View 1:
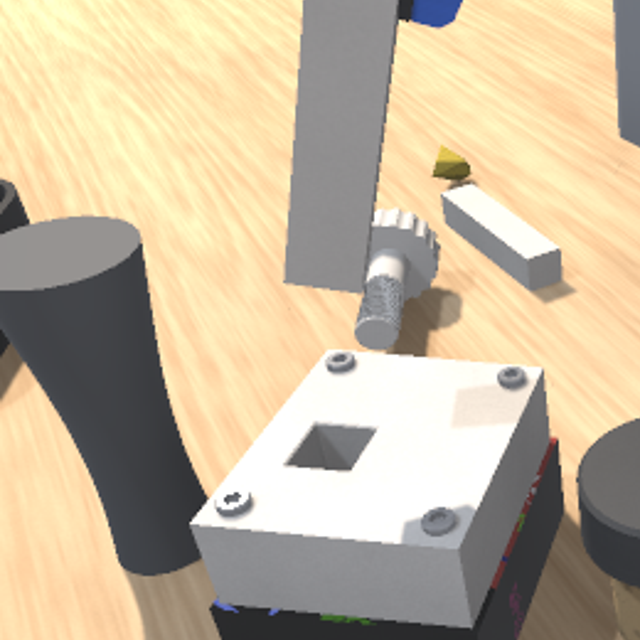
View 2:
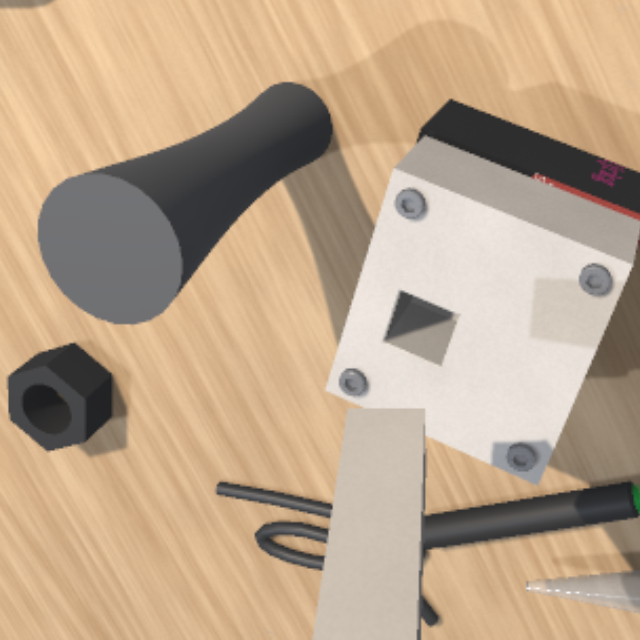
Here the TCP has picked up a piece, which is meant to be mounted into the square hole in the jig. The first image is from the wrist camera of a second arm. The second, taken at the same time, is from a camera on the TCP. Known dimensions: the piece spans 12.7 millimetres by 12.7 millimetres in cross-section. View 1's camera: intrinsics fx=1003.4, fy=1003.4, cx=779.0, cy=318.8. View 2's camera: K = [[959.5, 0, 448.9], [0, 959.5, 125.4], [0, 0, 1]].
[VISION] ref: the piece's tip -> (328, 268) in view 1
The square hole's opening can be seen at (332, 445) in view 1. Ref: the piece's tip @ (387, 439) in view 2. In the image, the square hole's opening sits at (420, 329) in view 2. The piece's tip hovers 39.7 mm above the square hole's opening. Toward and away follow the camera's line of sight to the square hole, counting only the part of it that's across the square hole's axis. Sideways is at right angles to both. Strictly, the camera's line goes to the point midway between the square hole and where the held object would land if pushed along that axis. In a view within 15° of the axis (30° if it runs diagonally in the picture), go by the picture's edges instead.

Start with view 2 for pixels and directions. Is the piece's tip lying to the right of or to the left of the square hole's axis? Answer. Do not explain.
Right
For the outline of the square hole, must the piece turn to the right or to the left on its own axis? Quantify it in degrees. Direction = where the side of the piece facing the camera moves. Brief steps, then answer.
Across its tip, its midline runs from (349, 439) to (425, 439)
Matched to the square hole, that would run from (350, 430) to (424, 448)
So it's rolled about 17° to the left
=> Right, 17°
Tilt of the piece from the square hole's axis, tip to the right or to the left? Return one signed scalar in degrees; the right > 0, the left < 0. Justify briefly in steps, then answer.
Tip at (387, 439)
30 mm back along its center line: (374, 587)
If it were straight, that would be at (316, 568)
The difference has a component of 60.1 px to the right
At about 7.36 px/mm, that's 60.1 / 7.36 = 8.2 mm
Its back end leans asin(8.2 / 30) = 16° that way, so its tip points to the left
=> -16
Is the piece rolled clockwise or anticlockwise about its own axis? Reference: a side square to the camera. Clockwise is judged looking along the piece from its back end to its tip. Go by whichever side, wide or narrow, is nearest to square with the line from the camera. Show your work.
Across its tip, its midline runs from (349, 439) to (425, 439)
Square to the camera, that would run from (349, 436) to (425, 442)
So it's rolled about 5° anticlockwise
=> Anticlockwise
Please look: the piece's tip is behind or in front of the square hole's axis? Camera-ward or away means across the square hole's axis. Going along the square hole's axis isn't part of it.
In front
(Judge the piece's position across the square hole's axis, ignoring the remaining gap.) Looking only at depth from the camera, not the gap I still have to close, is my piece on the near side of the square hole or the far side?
It's on the near side.
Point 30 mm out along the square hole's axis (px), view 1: (300, 321)
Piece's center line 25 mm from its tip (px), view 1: (339, 148)
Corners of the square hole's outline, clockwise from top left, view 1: (315, 422), (377, 428), (349, 470), (284, 464)
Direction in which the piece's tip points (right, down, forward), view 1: [-0.32, 0.78, 0.54]
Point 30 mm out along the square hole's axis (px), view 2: (371, 411)
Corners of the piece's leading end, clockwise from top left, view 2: (347, 408), (425, 408), (426, 469), (350, 469)
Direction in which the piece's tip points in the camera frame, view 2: [0.00, -0.37, 0.93]
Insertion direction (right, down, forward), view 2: [0.27, -0.29, 0.92]
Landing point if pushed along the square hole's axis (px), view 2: (450, 324)
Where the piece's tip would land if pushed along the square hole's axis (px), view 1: (366, 435)
